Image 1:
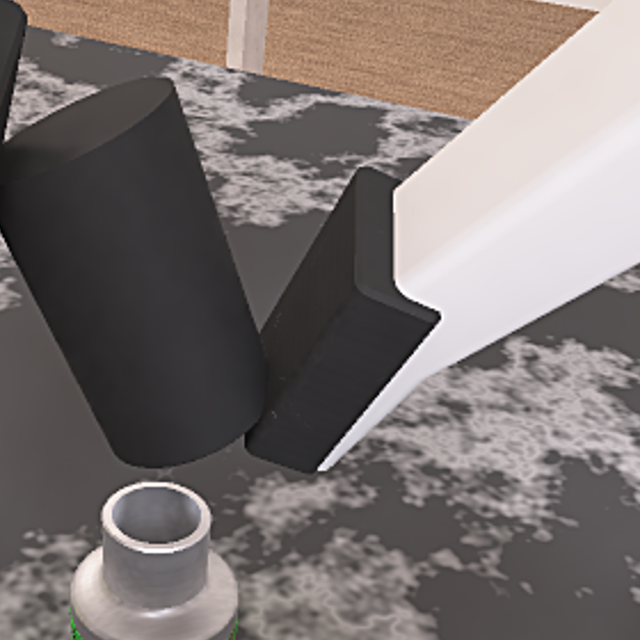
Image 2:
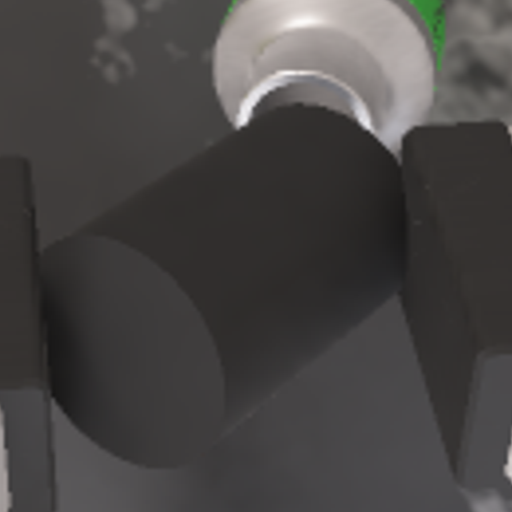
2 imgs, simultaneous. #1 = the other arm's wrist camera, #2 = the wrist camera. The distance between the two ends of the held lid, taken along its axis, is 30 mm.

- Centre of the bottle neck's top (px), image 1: [156, 514]
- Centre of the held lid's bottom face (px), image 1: [192, 414]
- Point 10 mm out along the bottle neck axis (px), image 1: [158, 446]
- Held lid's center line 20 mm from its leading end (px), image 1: [118, 241]
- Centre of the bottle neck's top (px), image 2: [304, 134]
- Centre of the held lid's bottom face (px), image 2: [323, 205]
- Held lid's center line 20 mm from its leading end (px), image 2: [195, 298]
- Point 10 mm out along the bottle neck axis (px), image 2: [288, 183]
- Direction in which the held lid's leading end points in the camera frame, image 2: [0.67, -0.29, 0.68]
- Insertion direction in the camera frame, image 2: [0.31, -0.39, 0.87]
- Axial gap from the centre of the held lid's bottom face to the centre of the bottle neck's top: 14 mm
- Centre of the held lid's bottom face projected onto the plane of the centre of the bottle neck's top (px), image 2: [342, 132]
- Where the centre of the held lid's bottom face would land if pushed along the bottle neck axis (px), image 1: [186, 512]
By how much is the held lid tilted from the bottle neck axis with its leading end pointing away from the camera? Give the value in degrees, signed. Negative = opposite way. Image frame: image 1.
-3
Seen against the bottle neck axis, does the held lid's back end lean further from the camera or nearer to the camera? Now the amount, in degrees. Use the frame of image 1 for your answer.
3 degrees further
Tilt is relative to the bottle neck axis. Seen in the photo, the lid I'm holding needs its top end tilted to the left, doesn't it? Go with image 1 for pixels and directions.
No
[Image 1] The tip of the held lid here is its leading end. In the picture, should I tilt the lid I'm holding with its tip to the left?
Yes
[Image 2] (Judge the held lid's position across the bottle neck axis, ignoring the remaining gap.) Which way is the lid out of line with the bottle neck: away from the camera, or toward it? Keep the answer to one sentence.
It is out of line toward the camera.
